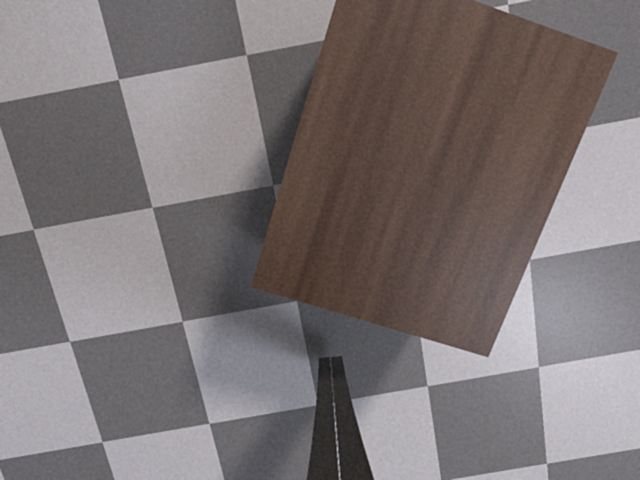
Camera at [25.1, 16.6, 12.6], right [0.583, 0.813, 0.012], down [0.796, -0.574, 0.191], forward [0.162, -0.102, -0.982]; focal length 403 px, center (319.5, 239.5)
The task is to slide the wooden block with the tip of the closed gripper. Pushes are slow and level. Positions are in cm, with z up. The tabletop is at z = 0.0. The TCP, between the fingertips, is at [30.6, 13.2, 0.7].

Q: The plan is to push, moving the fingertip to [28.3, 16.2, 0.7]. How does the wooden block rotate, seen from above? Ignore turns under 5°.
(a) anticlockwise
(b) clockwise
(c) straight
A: c

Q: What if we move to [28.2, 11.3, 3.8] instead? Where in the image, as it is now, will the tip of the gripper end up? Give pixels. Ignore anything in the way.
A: [214, 398]

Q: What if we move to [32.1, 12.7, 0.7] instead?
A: [345, 408]

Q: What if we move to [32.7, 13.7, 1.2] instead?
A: [381, 415]
